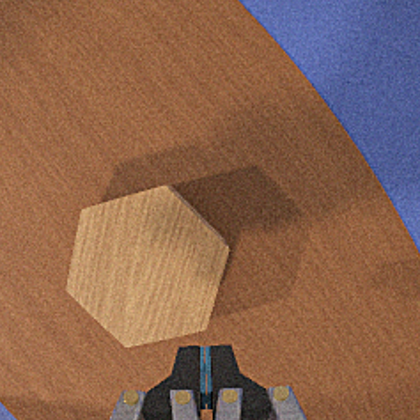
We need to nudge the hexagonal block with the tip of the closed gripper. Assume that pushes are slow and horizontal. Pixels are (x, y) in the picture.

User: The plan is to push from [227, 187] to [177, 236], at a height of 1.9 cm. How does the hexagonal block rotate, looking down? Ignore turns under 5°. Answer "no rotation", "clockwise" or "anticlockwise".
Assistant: no rotation
